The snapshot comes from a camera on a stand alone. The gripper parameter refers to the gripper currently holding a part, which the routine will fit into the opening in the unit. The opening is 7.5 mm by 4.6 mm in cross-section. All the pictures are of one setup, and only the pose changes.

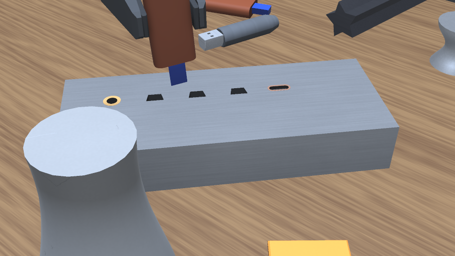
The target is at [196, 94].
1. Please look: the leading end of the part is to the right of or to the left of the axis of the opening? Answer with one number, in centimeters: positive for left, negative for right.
0.79
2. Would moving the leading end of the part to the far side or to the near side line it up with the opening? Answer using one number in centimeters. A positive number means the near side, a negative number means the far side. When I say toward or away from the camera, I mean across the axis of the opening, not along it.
0.25
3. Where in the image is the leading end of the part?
[177, 81]
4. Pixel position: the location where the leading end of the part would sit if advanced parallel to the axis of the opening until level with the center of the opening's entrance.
[178, 91]

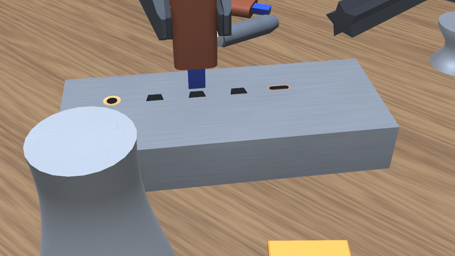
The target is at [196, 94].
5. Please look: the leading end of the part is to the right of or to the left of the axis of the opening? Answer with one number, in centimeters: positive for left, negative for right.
0.00
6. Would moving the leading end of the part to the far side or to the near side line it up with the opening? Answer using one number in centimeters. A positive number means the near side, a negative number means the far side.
0.00
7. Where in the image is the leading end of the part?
[196, 85]
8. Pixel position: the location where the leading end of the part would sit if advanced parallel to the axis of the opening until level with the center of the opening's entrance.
[196, 94]

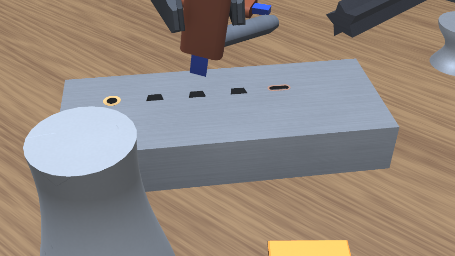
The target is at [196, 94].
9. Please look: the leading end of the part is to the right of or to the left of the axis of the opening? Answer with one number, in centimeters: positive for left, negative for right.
-0.13
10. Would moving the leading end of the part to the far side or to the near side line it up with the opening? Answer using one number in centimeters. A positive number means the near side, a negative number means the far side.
0.25
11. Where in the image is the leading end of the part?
[199, 72]
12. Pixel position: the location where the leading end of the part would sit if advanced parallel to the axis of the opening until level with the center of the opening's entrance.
[199, 90]

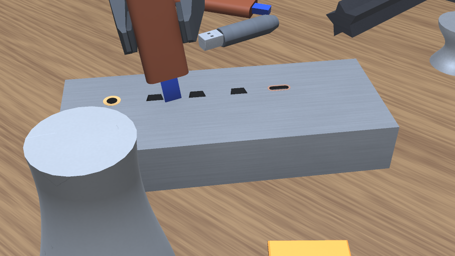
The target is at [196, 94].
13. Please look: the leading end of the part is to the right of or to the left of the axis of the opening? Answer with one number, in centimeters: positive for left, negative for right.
1.05
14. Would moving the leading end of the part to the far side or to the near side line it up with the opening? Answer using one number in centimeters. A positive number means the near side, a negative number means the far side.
-0.35
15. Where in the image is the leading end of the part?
[172, 98]
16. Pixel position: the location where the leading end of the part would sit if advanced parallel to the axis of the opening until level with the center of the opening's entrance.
[172, 100]

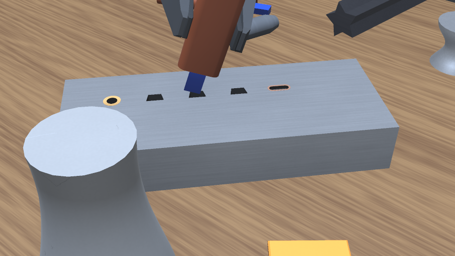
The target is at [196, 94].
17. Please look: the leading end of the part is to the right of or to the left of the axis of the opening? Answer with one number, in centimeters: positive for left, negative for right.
0.21
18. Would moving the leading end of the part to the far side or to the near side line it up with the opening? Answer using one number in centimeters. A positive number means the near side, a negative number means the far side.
0.21
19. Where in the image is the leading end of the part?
[191, 89]
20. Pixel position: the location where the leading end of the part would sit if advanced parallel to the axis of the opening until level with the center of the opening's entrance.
[191, 91]

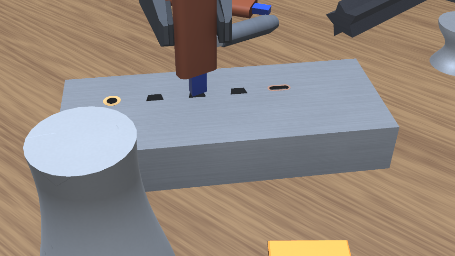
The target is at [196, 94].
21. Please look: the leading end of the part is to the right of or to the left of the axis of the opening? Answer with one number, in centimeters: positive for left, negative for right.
-0.01
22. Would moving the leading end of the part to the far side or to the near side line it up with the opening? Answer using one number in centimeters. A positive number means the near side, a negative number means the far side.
-0.12
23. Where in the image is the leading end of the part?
[197, 91]
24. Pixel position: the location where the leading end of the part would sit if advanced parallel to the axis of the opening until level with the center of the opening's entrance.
[197, 95]

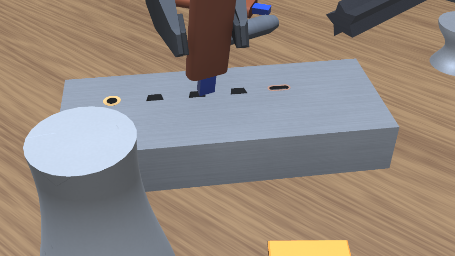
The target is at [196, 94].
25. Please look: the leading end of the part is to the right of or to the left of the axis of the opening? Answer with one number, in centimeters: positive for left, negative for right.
-0.34
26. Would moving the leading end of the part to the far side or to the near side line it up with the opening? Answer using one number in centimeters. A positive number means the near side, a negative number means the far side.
-0.20
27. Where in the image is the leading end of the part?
[204, 91]
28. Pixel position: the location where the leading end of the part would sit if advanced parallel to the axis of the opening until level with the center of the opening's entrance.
[204, 96]

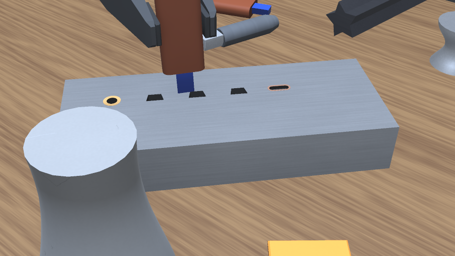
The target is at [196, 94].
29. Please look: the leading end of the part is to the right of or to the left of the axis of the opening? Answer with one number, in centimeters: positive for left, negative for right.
0.49
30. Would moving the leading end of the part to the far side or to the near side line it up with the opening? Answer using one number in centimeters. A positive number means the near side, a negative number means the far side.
0.32
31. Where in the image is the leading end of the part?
[185, 89]
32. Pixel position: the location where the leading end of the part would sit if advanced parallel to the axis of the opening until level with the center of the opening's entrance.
[185, 90]
